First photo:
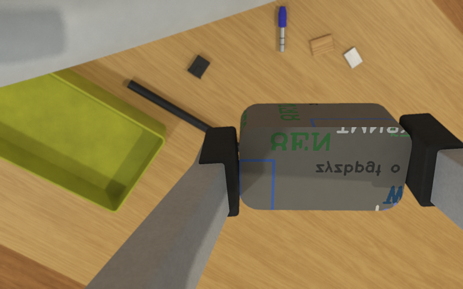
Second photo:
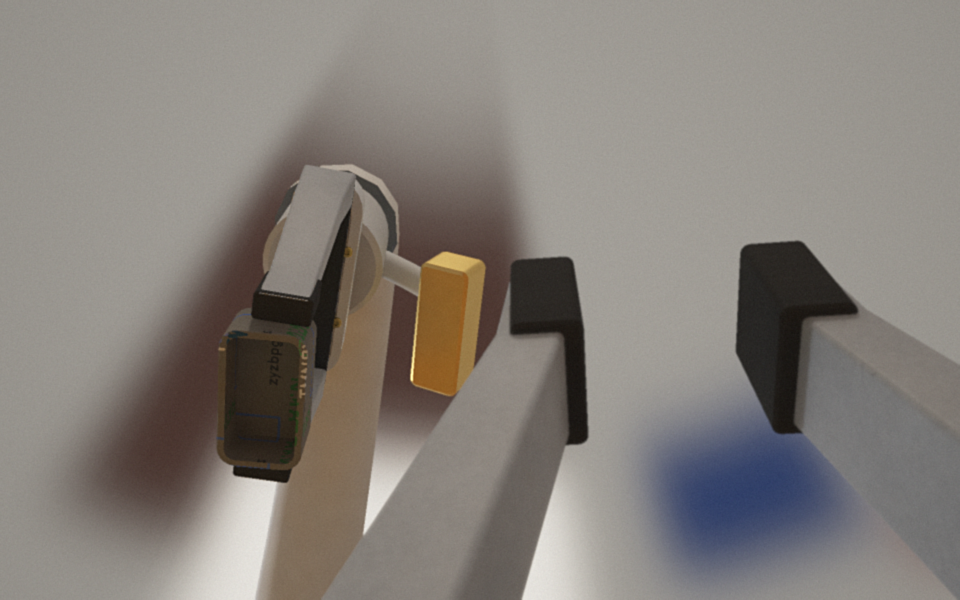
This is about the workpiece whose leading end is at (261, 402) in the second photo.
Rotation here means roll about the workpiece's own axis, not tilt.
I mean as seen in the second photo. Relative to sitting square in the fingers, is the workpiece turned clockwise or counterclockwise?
counterclockwise
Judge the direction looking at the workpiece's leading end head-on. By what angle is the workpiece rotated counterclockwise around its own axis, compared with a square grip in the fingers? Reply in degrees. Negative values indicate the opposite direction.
4
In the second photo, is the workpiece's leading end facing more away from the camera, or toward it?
toward
